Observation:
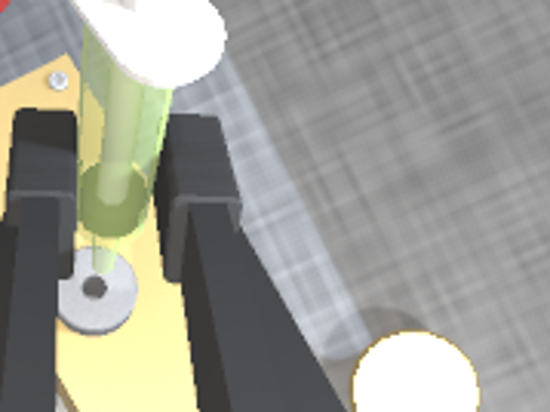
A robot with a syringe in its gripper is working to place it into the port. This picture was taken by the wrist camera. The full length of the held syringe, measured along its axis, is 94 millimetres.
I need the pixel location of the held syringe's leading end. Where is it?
(102, 264)
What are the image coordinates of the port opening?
(94, 287)
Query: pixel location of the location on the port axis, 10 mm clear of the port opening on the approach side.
(96, 275)
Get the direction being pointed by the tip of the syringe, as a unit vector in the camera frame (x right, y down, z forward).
[-0.05, 0.44, 0.90]
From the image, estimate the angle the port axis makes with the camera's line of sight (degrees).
15
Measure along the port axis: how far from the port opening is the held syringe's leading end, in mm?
Unclear from nearly end-on: roughly 13 to 37 mm. A side view would settle it.
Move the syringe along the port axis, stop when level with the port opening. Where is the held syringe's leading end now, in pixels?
(96, 301)
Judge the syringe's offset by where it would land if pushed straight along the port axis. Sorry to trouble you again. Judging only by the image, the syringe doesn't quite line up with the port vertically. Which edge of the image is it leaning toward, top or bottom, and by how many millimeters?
Bottom, 3.0 mm
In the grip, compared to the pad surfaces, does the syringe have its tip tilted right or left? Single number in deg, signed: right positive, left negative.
0
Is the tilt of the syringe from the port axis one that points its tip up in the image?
No
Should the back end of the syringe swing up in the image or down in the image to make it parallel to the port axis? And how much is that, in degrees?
9° down
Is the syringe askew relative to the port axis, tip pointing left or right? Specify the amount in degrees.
0°
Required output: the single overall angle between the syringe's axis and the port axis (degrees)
9
